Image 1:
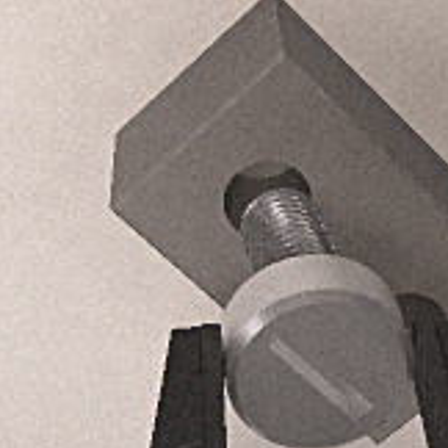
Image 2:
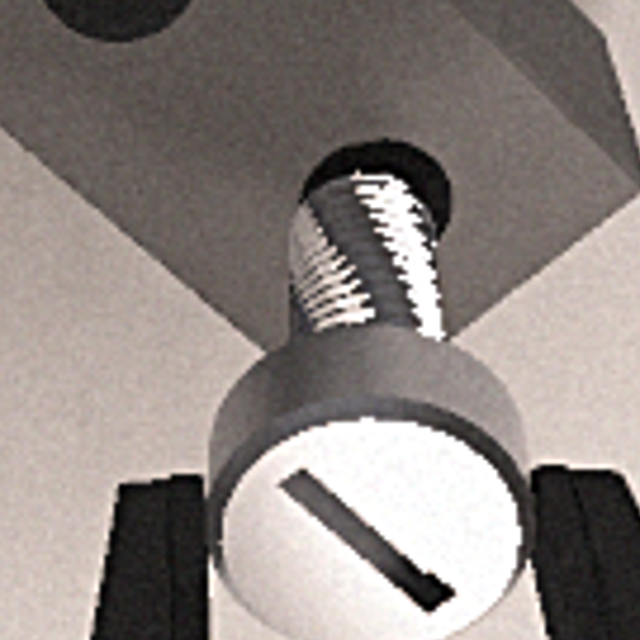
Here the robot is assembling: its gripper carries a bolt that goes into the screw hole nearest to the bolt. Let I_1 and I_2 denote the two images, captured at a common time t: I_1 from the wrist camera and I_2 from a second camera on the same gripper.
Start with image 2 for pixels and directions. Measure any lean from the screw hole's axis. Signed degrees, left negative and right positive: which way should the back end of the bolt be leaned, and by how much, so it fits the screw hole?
+3°
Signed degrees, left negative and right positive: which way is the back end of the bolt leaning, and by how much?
-3°
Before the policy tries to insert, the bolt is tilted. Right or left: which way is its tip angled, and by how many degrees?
Right, 3 degrees
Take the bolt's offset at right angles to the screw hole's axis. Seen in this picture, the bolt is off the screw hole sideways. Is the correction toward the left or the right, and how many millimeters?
Toward the right, 1.2 mm
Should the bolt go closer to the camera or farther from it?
Farther
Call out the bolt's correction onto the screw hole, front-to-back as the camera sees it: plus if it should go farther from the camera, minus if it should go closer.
+0.9 mm
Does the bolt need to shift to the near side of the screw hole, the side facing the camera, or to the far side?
far
